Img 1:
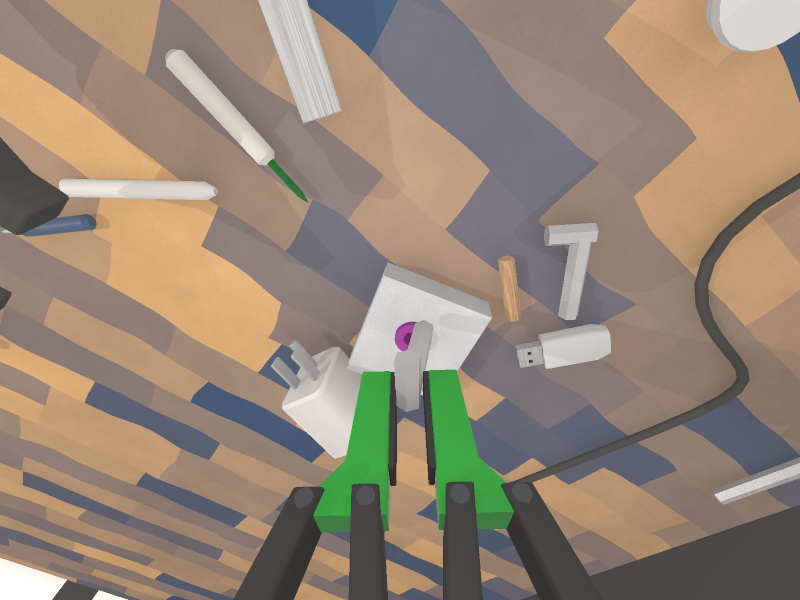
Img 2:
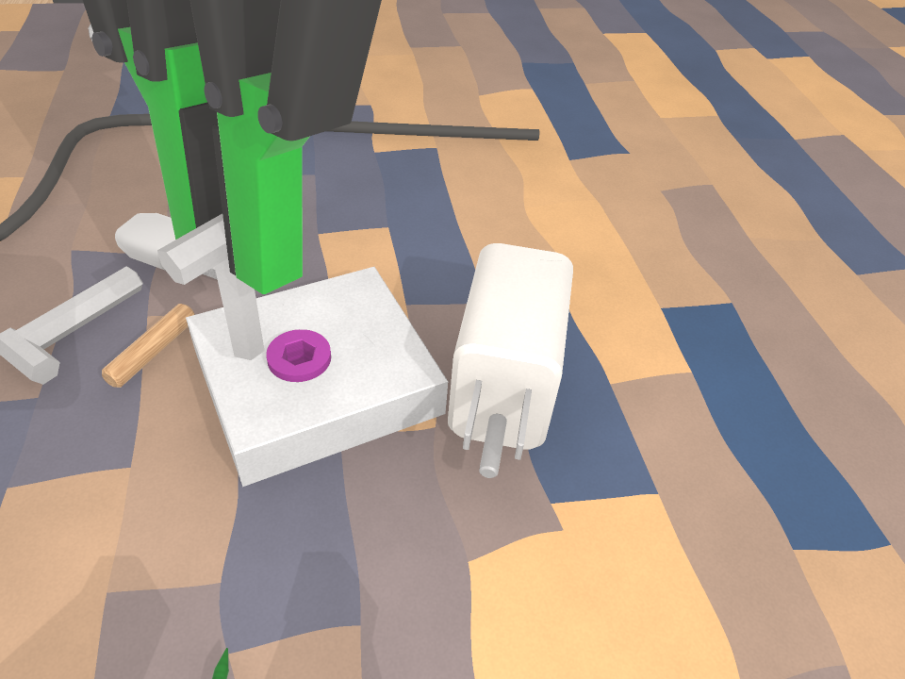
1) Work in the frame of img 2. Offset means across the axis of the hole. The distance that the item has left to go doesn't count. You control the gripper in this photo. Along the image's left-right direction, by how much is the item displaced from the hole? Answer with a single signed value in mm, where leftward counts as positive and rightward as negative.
+13 mm
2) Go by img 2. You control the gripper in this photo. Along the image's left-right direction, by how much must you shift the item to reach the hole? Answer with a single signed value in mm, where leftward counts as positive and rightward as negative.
-13 mm
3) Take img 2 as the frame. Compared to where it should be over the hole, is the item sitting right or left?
left
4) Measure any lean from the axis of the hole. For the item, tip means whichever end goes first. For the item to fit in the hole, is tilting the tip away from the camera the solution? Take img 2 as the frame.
No
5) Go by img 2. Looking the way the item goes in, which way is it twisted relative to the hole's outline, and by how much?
Counterclockwise, 23°
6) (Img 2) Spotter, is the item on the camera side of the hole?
Yes
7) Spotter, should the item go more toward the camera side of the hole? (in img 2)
No
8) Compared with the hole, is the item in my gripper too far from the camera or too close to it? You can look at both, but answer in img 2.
It's too close to the camera.
